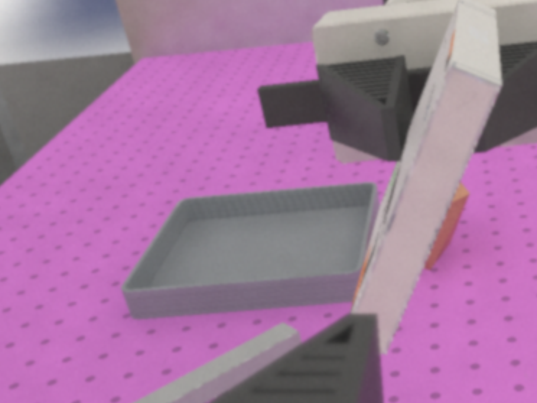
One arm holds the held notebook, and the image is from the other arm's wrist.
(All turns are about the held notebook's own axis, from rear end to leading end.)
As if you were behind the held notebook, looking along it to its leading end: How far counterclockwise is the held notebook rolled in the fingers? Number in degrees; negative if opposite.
+29
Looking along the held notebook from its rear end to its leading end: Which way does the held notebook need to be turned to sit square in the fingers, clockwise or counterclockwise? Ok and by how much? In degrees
29° clockwise
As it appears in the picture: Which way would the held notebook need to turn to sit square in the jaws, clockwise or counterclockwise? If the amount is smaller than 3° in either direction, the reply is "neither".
counterclockwise
